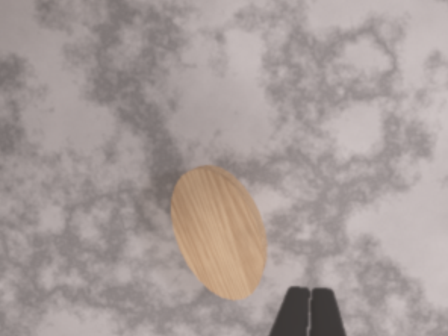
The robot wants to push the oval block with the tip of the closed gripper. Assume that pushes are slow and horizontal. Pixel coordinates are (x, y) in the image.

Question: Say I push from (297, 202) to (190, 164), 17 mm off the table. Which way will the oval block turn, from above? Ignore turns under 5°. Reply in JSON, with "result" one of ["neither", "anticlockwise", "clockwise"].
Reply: {"result": "anticlockwise"}
